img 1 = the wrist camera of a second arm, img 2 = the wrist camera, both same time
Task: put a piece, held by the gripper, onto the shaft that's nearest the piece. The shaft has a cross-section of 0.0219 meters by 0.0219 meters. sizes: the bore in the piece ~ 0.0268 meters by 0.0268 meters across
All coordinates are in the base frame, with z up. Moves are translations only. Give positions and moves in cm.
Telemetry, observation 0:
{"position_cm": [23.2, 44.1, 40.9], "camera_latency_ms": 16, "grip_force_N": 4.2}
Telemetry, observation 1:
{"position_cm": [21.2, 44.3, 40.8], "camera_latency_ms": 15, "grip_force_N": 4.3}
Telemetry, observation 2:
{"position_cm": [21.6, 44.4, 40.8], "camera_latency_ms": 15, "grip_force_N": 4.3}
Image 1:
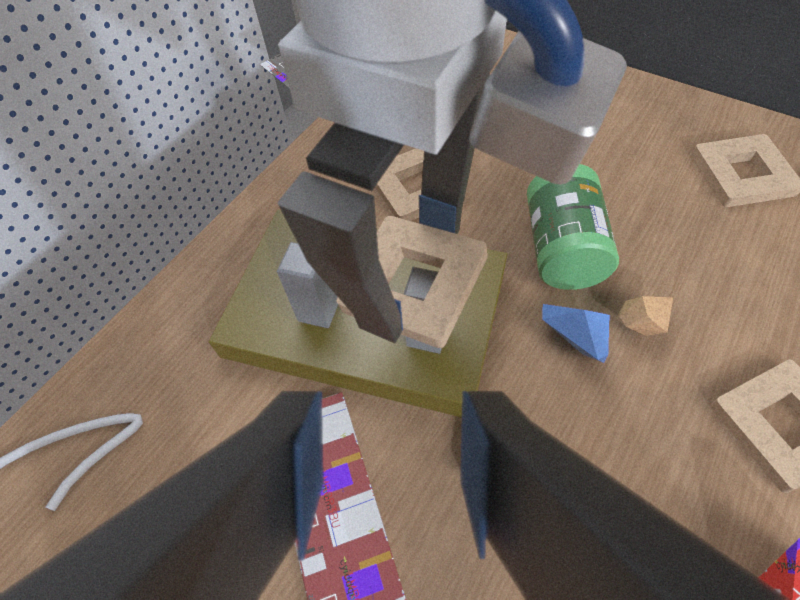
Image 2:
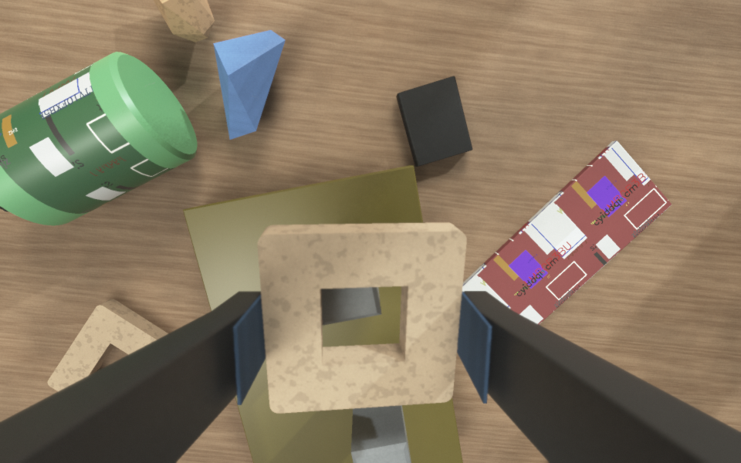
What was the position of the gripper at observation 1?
[21.2, 44.3, 40.8]
